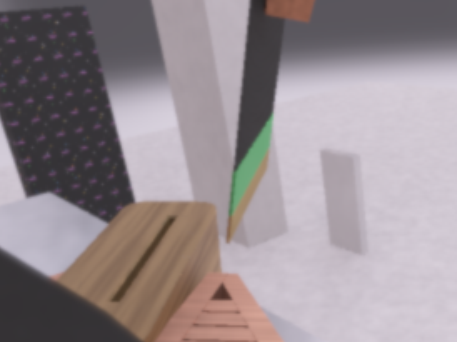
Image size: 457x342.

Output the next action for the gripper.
Tilt the held object's rear end 8 deg left and 5 deg to the far side, pivoting on its tip. Twist it 3 deg counterclockwise, as seen from its rear end. Move the held object 15.6 mm left and 5.3 mm to the far side. Then slide it straight in.
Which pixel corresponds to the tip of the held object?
[249, 200]
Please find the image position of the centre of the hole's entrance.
[147, 252]
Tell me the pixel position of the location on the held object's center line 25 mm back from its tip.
[268, 28]
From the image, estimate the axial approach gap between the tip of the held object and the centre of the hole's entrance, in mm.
9.3 mm
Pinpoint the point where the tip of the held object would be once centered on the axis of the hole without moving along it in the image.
[139, 196]
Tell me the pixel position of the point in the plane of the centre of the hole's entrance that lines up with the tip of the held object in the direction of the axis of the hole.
[252, 255]
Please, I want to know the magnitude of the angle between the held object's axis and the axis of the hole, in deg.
10 deg
